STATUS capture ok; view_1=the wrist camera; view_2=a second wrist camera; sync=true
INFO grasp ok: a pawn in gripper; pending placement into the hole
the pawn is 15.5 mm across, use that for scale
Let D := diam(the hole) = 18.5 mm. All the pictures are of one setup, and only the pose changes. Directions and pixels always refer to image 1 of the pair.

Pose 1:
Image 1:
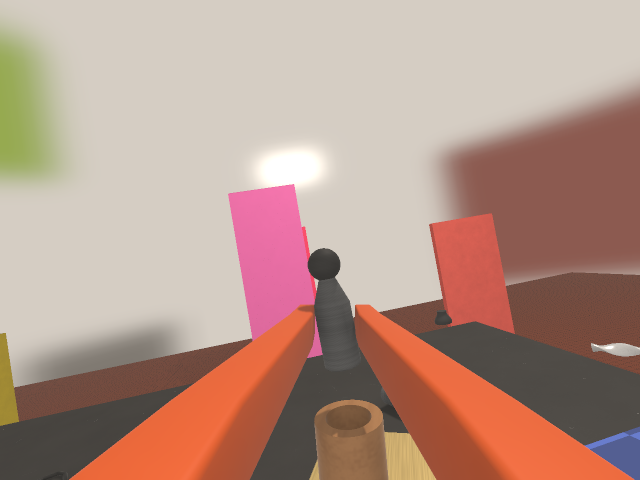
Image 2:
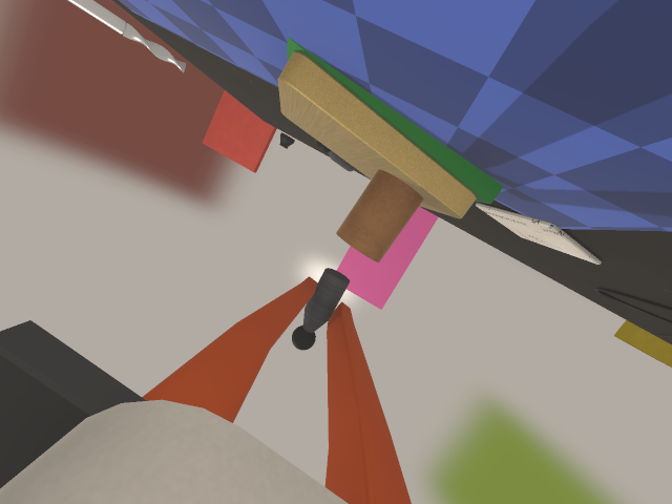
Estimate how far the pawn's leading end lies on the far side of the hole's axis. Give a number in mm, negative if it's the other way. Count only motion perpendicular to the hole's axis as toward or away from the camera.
5
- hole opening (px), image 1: (348, 416)

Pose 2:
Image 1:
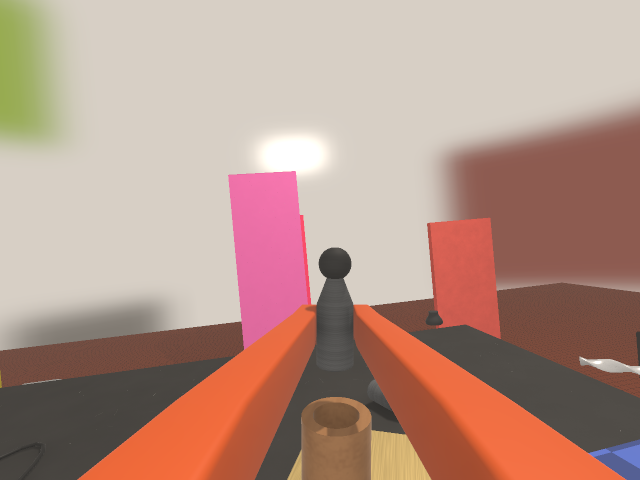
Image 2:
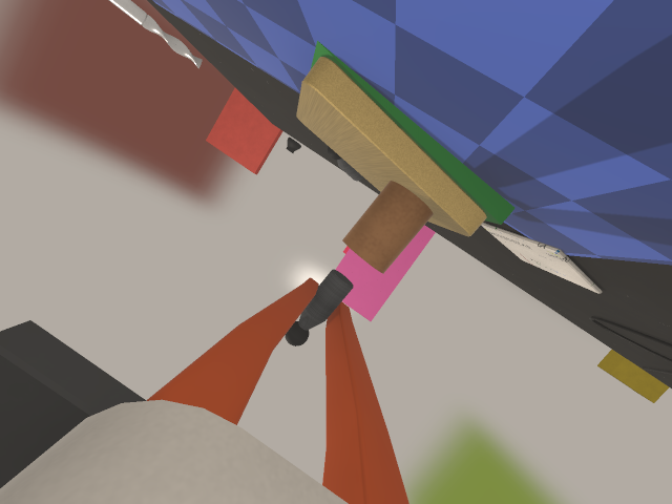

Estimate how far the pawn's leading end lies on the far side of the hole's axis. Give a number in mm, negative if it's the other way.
8
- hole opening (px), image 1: (336, 414)

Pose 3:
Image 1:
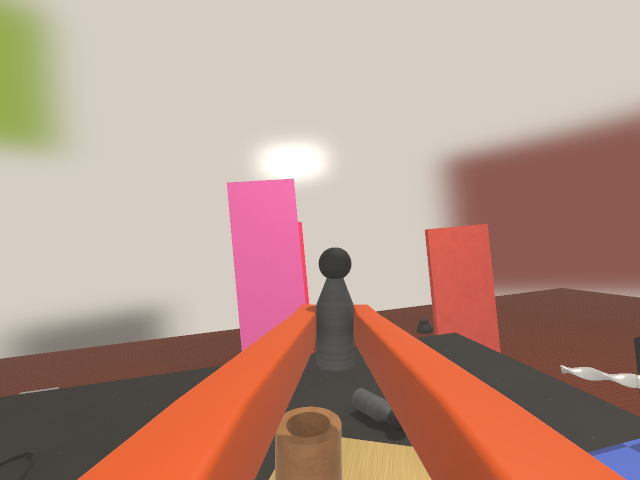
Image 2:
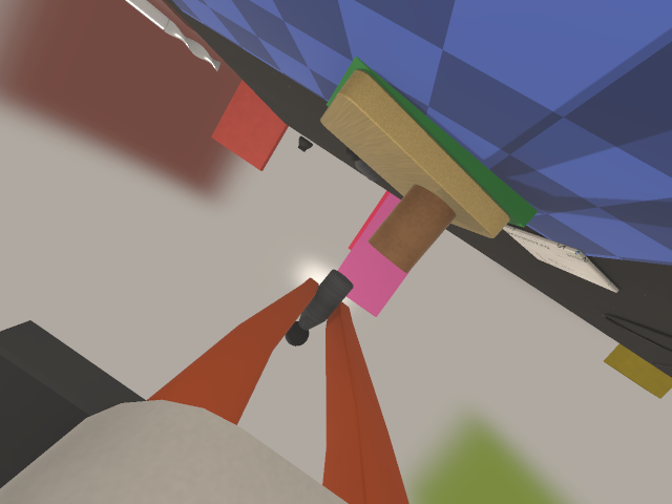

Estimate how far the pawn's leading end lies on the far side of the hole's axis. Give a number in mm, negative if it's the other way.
1
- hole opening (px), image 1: (308, 423)

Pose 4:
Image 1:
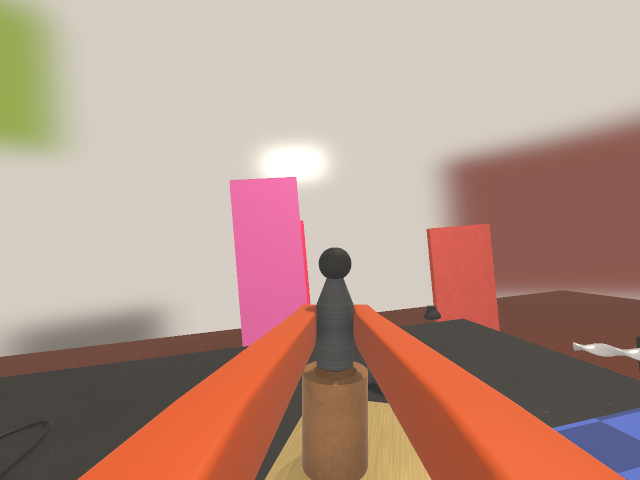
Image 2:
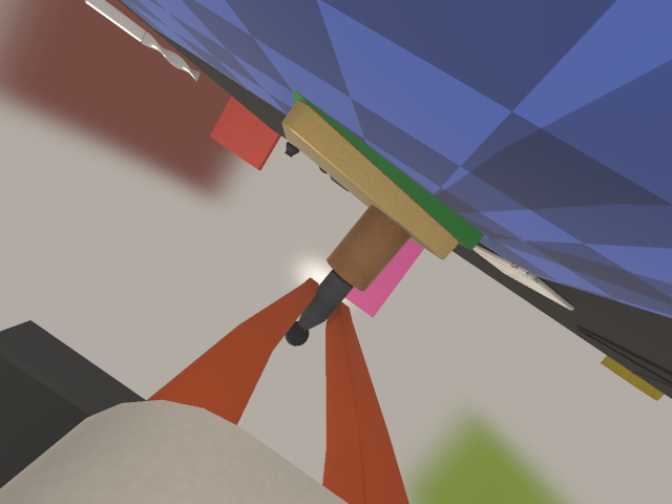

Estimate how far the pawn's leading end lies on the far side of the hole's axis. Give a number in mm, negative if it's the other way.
0
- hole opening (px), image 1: (335, 370)

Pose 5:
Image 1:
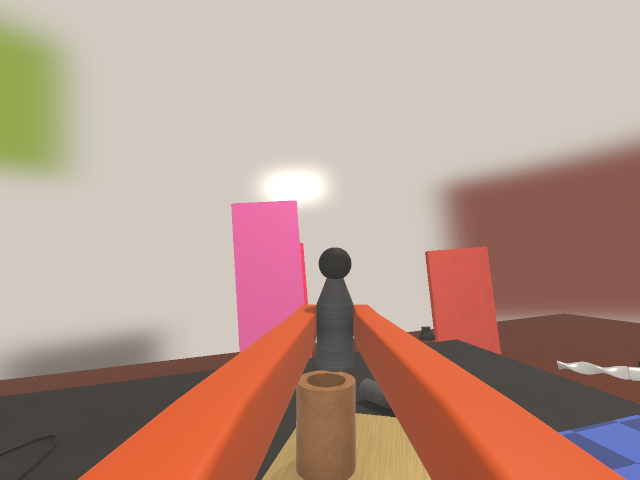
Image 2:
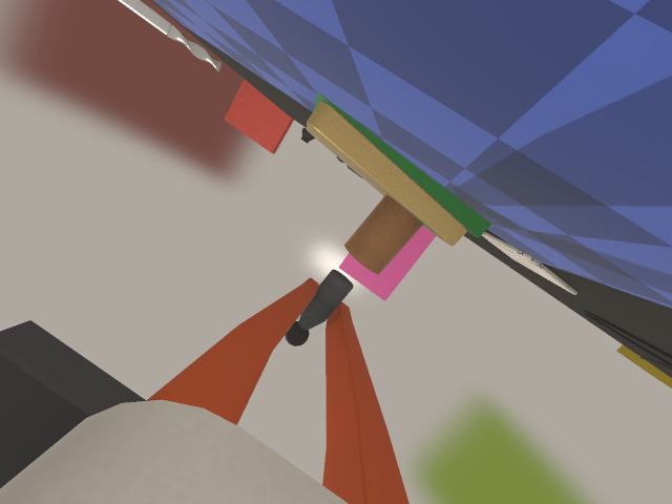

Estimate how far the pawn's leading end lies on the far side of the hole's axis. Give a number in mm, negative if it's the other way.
-17
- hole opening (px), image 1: (326, 379)
